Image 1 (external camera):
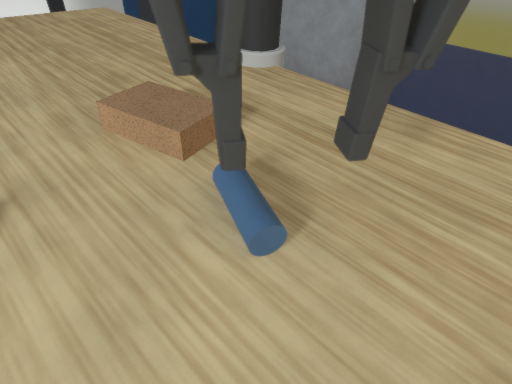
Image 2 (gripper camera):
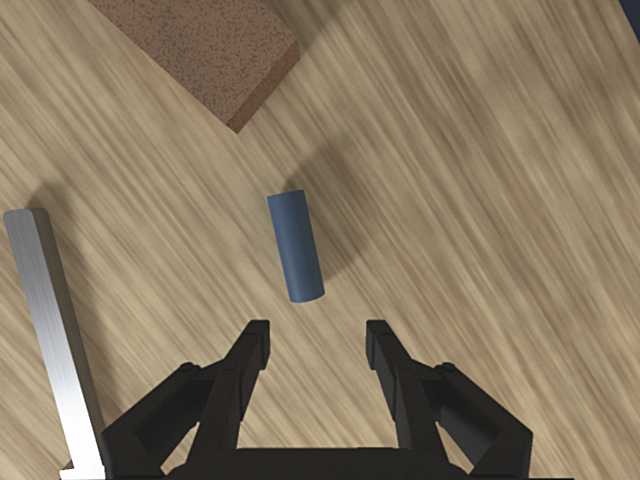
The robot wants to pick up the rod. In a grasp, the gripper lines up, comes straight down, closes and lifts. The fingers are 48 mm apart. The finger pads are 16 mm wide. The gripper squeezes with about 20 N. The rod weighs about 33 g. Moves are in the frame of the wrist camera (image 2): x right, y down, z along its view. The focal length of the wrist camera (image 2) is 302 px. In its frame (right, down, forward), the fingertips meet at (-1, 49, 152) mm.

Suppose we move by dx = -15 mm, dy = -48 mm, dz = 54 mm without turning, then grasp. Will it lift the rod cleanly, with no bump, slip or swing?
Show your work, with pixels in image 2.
Open fingertips: (261, 241) and (331, 241)
Their height above the table: 13 mm
Way in: clear.
The fingers overlap it by 12 mm from their tips.
Width at the pads: 28 mm
Once gripped, the pads press on it about 10° from head-on.
Weight: about 33 g
Center of mass: (296, 245), 3 mm horizontally from the middle of where it's gripped
The pads can hold that.
Answer: Yes.

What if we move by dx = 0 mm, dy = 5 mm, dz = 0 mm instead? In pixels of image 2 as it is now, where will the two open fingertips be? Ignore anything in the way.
(270, 346) and (365, 346)

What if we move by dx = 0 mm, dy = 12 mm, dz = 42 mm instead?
(281, 334) and (355, 334)

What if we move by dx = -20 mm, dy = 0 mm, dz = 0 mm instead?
(229, 337) and (324, 337)

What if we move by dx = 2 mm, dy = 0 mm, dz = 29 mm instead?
(281, 321) and (361, 321)
